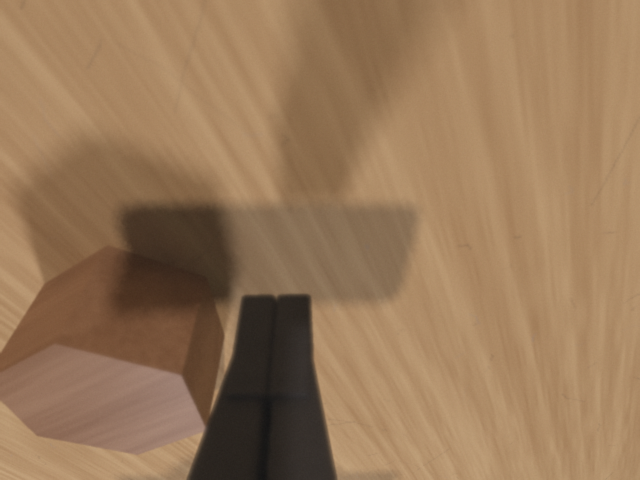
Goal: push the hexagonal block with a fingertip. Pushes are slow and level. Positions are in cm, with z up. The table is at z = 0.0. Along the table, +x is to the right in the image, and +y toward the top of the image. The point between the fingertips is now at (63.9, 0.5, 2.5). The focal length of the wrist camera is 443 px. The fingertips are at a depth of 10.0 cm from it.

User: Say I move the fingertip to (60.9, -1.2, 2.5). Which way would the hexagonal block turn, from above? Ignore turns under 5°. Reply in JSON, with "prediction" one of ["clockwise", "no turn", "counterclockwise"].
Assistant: {"prediction": "no turn"}
